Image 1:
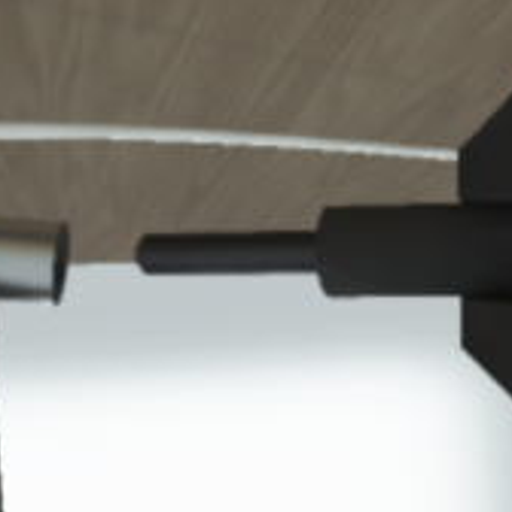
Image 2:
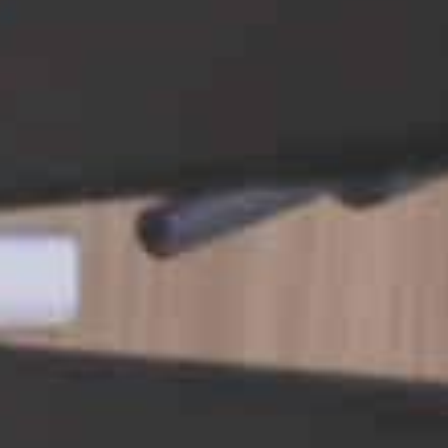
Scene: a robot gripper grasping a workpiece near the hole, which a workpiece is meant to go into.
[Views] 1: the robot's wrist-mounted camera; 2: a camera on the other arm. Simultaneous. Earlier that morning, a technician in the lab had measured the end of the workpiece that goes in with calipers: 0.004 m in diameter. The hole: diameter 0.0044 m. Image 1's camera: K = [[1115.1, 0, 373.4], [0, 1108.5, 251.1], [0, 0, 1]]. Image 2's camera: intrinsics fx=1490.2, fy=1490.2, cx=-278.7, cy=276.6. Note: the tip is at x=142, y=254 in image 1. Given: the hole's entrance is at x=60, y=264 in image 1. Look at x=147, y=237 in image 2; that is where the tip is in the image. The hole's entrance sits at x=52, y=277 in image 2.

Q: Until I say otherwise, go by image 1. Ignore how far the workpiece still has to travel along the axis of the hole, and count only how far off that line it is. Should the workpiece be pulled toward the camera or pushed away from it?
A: pushed
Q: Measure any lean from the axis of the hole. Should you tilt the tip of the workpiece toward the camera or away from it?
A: toward
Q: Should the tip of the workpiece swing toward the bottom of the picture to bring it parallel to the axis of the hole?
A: no
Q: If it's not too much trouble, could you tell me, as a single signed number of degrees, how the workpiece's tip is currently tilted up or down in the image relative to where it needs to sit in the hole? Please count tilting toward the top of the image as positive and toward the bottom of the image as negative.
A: -6°
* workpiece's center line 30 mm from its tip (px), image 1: x=462, y=249
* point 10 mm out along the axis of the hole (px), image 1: x=167, y=274
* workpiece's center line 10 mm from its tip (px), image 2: x=261, y=191
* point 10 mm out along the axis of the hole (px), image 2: x=189, y=277
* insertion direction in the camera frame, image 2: [-0.98, 0.00, -0.19]
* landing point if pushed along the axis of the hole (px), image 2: x=42, y=236
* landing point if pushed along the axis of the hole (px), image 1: x=56, y=246
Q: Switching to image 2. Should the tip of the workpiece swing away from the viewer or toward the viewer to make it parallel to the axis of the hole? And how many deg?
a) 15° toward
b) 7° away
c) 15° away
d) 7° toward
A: b
